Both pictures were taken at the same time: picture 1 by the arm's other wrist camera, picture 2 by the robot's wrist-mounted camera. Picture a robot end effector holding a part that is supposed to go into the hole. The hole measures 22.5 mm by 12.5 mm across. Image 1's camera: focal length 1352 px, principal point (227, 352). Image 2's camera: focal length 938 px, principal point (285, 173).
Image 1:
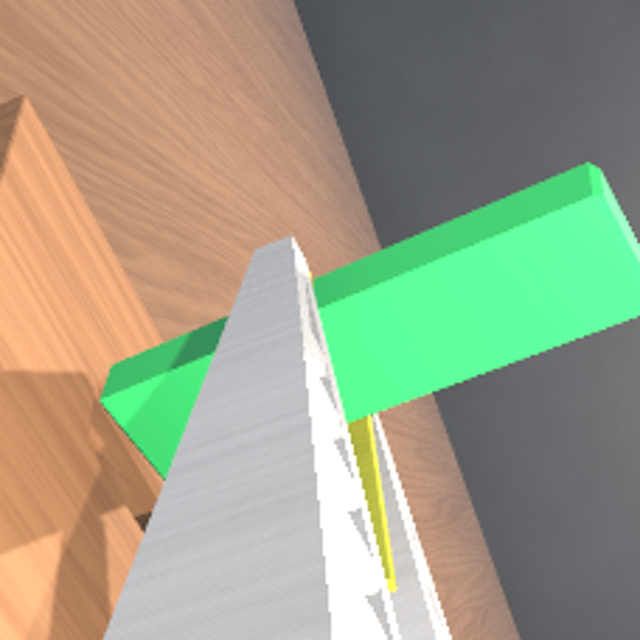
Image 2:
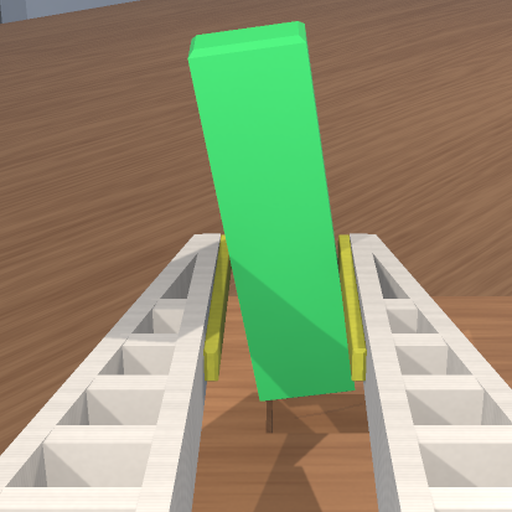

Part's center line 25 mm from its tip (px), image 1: (293, 366)
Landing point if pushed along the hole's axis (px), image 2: (307, 397)
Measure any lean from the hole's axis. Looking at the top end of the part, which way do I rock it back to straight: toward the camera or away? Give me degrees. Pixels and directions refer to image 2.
Away from the camera, 10.1°
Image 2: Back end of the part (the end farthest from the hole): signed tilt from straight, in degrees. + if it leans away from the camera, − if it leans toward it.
-10.1°
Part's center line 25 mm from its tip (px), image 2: (288, 277)
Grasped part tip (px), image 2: (307, 385)
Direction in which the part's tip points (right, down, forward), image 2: [0.14, 0.86, 0.50]
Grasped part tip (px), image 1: (136, 429)
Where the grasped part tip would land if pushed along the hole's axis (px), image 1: (118, 435)
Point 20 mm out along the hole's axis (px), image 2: (335, 312)
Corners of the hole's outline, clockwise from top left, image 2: (272, 389), (391, 389), (399, 429), (271, 429)
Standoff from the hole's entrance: 2.7 mm
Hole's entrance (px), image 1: (132, 476)
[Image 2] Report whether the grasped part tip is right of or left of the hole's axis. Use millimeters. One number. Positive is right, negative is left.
-4.9
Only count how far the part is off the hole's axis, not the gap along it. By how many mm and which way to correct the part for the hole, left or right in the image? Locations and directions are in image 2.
4.9 mm right
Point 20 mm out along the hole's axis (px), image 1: (267, 429)
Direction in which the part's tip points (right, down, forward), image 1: [-0.84, 0.35, 0.42]
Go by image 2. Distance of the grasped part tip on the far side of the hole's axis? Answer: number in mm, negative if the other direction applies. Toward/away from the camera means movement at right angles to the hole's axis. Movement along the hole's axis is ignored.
+3.5
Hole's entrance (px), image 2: (333, 409)
